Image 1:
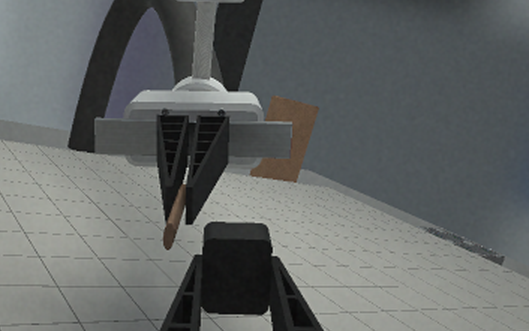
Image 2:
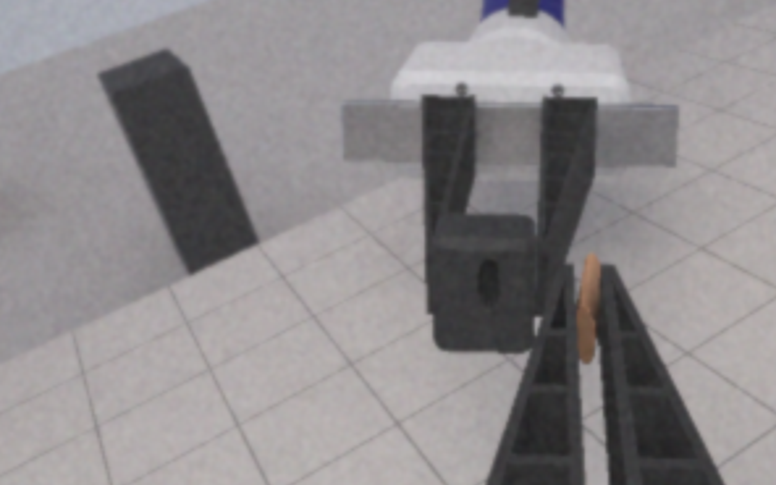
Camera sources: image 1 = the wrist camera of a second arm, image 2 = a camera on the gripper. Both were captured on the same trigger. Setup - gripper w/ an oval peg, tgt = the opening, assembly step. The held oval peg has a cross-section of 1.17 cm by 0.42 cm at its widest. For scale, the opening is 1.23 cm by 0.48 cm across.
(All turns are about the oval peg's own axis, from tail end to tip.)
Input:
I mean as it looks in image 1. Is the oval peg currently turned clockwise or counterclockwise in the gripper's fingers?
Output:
clockwise
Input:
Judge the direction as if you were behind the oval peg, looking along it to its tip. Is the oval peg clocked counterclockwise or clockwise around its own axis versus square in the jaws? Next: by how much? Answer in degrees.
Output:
counterclockwise, 6°
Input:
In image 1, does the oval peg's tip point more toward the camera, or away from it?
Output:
toward
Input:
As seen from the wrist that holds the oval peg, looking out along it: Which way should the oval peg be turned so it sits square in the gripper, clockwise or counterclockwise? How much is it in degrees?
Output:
clockwise, 6°
